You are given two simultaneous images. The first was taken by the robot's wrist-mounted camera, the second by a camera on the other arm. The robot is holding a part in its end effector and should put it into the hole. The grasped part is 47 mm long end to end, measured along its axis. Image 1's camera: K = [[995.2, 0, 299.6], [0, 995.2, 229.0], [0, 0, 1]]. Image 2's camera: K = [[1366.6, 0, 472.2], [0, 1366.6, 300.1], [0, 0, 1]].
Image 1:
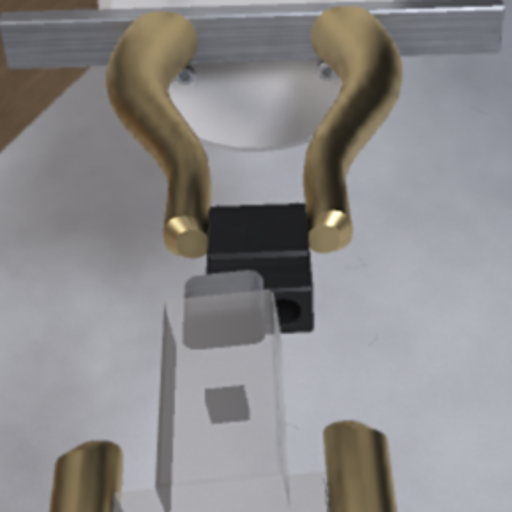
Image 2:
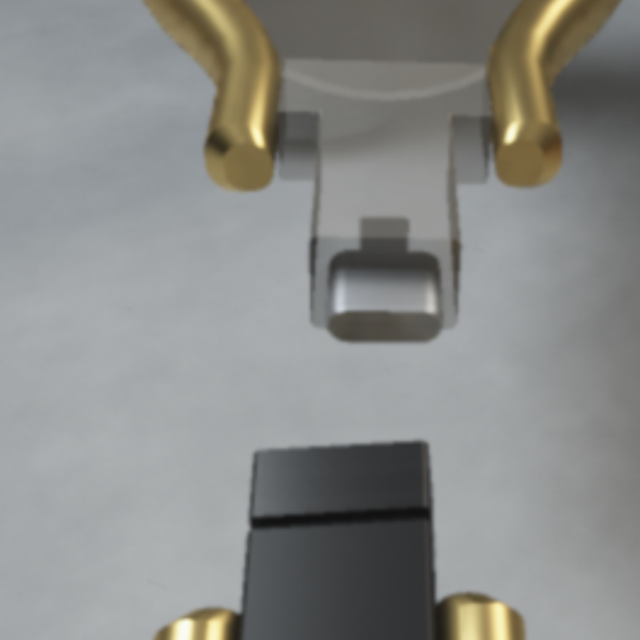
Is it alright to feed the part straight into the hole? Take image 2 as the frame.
Not yet. Swing the part's back end 9° toward the viewer, pivoting on its leading end. Roll it 5° clockwise, as seen from its back end. Shift the part 3.6 mm to the left and 12.9 mm away from the viewer. Then push it straight in.
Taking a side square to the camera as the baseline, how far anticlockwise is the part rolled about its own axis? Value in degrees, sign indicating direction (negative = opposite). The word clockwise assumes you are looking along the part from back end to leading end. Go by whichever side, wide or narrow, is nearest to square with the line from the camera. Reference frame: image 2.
1
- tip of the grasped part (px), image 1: [223, 281]
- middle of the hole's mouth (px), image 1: [260, 313]
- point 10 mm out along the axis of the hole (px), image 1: [261, 359]
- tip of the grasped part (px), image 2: [384, 326]
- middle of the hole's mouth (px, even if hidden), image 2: [345, 472]
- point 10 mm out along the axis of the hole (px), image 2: [347, 394]
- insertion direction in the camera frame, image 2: [0.05, 0.71, -0.71]
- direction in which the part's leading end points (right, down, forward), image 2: [0.05, 0.58, -0.81]
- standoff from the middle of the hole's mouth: 7.1 mm
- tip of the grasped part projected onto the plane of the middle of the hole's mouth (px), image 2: [385, 383]
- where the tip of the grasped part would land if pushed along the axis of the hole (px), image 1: [224, 250]
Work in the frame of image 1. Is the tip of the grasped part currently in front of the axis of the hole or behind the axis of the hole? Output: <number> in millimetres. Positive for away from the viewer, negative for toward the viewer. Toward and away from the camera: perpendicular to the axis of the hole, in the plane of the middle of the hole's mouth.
-12.2
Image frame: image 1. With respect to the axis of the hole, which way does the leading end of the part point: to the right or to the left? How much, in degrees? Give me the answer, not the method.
left, 1°
